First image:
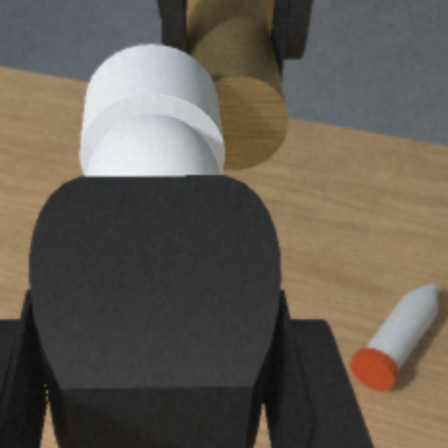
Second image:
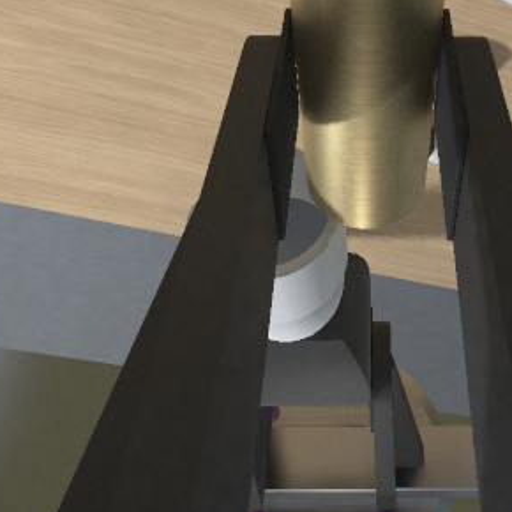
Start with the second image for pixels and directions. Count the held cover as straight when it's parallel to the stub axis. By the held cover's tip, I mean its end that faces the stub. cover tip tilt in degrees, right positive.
-3

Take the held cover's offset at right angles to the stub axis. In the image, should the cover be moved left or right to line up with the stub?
Right

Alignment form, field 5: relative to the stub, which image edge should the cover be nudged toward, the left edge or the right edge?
Right edge

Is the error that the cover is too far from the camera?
No

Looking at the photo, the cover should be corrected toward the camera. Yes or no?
No

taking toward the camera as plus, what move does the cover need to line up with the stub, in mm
-2.8 mm

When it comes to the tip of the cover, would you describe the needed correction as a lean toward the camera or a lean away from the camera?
Away
